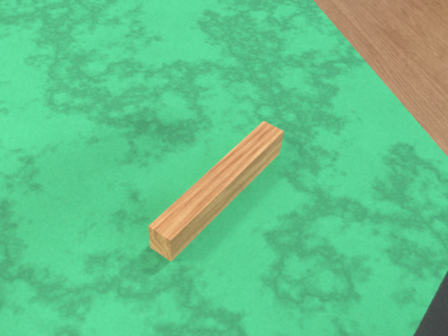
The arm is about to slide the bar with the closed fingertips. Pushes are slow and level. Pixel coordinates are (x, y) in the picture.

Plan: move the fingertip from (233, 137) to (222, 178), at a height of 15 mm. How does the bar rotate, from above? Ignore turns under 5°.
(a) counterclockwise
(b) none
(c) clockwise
c
